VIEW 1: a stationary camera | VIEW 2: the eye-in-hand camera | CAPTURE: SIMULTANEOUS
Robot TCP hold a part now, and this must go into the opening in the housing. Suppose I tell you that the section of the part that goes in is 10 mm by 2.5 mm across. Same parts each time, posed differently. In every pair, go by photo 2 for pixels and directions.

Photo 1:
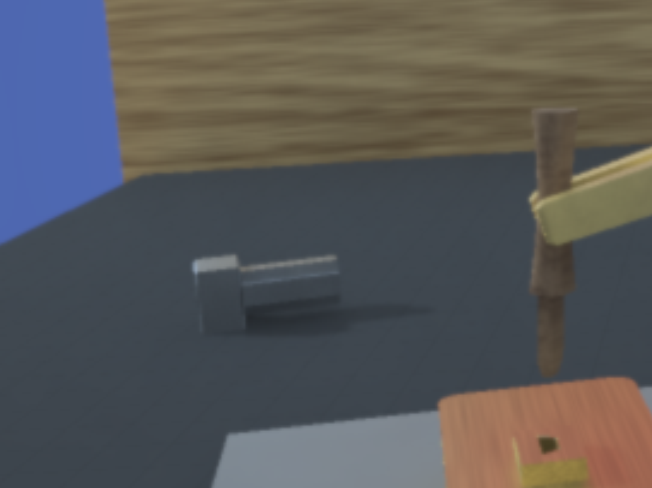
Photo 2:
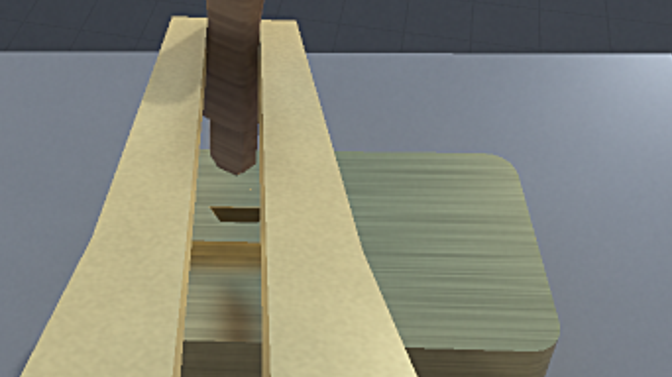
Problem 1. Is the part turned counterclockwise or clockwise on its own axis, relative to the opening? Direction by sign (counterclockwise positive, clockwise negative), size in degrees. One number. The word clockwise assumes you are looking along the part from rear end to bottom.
-26.9

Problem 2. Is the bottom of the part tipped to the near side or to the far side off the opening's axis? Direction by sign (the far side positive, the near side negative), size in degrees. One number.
5.6

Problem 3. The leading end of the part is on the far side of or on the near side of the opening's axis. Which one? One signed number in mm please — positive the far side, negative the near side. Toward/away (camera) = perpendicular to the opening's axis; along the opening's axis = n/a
-1.5
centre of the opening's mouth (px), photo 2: [239, 214]
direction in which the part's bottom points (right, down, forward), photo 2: [0.02, 0.72, 0.69]

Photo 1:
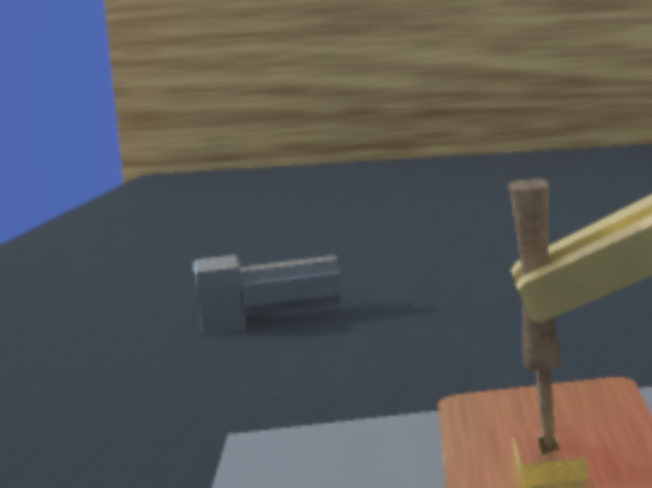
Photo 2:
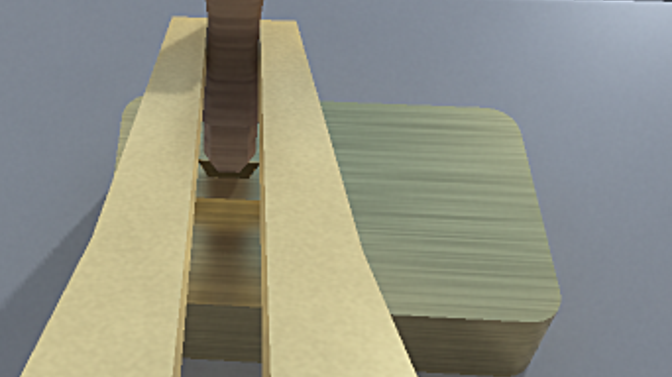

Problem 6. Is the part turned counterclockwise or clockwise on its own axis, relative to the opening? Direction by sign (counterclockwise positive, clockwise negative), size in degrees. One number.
0.0

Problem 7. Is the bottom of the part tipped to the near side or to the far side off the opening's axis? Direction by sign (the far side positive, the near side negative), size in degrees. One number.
0.0

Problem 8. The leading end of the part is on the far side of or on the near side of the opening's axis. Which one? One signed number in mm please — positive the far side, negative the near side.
0.0
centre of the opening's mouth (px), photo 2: [228, 169]
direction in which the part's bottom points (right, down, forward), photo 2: [0.02, 0.72, 0.69]
